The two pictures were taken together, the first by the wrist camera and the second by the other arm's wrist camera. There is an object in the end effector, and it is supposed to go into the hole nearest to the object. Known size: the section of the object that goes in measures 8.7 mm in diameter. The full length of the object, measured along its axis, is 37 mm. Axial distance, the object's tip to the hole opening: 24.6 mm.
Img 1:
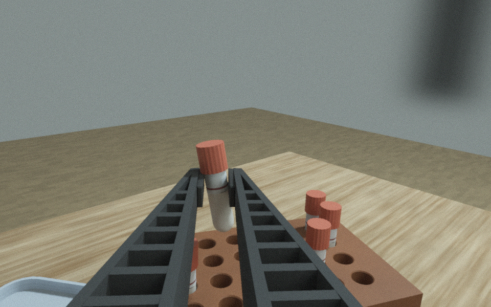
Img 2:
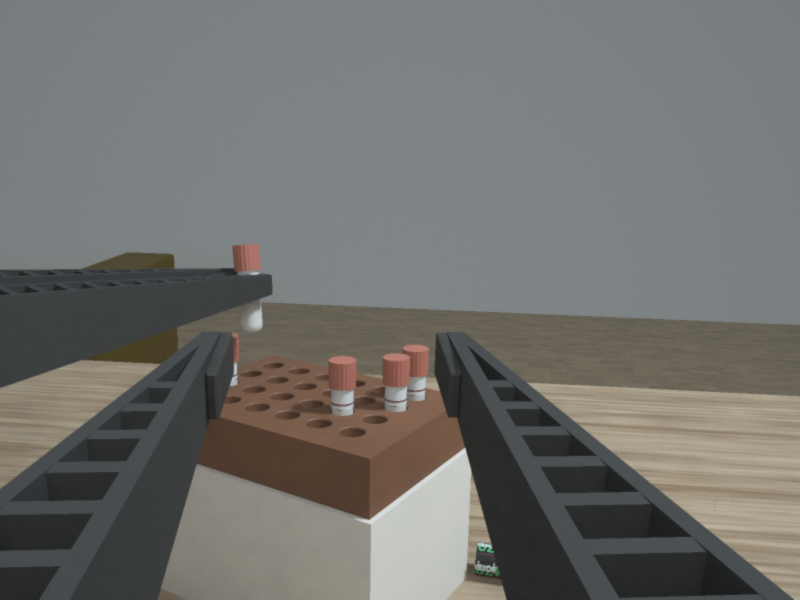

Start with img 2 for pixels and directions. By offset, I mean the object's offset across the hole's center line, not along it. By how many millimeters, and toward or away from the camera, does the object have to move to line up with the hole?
1.7 mm away from the camera.
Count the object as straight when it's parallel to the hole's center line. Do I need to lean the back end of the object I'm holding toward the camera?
Yes.
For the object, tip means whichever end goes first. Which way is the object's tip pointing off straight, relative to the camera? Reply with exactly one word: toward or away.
toward
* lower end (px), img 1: (224, 230)
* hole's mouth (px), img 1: (220, 280)
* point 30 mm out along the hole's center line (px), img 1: (221, 217)
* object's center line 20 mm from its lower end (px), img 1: (217, 185)
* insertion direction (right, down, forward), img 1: [-0.03, 0.95, 0.30]
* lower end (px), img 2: (252, 334)
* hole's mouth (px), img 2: (253, 389)
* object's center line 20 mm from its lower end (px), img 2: (248, 286)
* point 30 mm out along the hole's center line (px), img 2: (252, 320)
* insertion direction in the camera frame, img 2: [-0.02, 0.98, 0.22]
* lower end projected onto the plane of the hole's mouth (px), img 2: (254, 390)
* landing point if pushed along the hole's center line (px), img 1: (224, 281)
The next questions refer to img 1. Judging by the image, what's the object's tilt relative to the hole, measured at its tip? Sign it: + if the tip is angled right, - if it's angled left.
10°
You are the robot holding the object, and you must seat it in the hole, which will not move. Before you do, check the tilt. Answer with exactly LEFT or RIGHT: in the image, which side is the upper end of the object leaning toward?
LEFT
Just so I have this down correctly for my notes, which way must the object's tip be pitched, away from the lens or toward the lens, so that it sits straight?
Away
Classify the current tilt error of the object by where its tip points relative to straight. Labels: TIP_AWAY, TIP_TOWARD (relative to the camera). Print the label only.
TIP_TOWARD
